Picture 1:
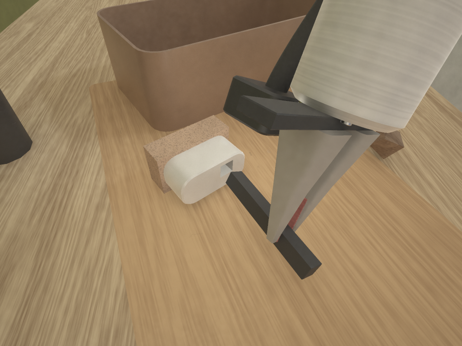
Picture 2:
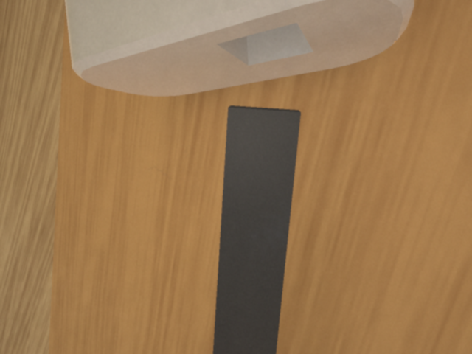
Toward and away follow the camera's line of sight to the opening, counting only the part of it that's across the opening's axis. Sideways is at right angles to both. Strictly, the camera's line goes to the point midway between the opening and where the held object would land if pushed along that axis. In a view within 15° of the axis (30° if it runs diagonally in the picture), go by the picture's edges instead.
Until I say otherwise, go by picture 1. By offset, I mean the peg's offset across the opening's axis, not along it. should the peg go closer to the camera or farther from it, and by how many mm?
farther from the camera, 1.0 mm

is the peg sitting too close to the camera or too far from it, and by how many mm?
too close to the camera, 1.0 mm

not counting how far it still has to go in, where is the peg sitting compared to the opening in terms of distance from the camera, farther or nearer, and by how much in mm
nearer, 1.0 mm

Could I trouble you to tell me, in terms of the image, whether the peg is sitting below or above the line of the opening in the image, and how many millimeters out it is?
Below, 0.9 mm

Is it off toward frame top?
No

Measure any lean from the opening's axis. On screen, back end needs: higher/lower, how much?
Higher, 6.7°

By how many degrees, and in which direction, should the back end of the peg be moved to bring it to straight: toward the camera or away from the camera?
4.1°, away from the camera

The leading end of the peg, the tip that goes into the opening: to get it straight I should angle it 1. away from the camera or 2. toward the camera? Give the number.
2

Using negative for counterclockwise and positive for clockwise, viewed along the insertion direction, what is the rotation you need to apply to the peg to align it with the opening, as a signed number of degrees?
-24.3°

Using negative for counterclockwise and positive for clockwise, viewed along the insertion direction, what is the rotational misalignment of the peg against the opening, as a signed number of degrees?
+24.3°

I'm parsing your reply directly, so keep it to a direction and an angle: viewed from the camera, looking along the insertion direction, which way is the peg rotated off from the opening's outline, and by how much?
clockwise 24.3°
